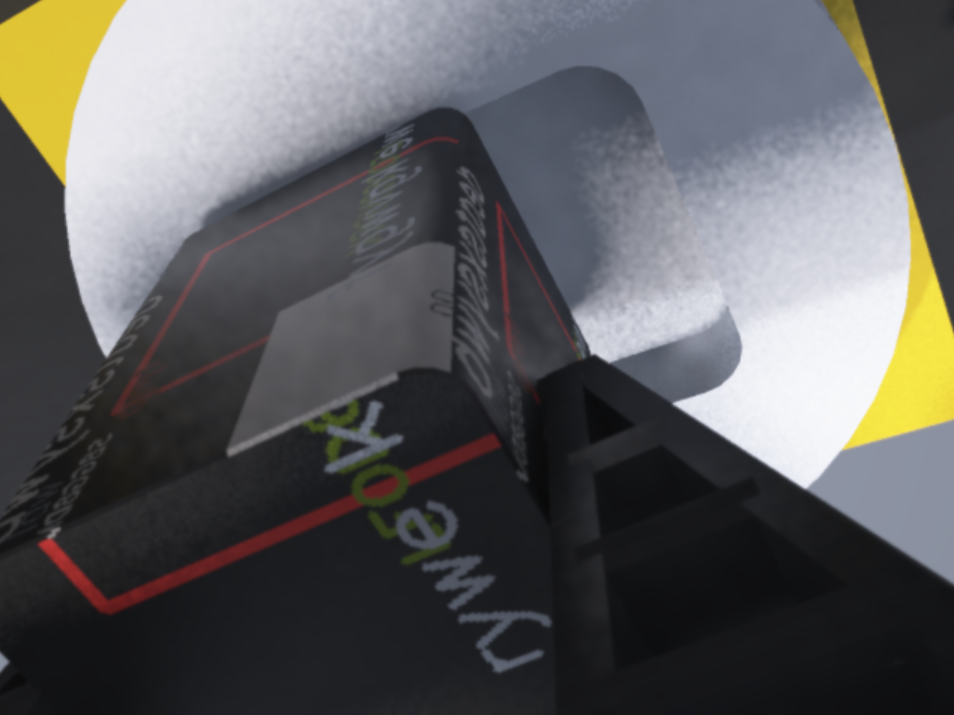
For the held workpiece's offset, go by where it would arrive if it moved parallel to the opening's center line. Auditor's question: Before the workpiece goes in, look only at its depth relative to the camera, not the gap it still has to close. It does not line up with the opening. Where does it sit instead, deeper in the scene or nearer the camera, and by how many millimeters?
Deeper in the scene, 6 mm

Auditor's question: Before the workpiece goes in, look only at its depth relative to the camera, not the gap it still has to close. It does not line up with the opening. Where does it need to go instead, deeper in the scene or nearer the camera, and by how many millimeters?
Nearer the camera, 6 mm

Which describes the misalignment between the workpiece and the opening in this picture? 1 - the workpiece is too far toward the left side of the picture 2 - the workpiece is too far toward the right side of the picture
1

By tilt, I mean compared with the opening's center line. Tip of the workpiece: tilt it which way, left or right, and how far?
6.6° to the right

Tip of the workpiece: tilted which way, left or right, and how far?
6.6° to the left

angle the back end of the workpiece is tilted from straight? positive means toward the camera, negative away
+6.8°
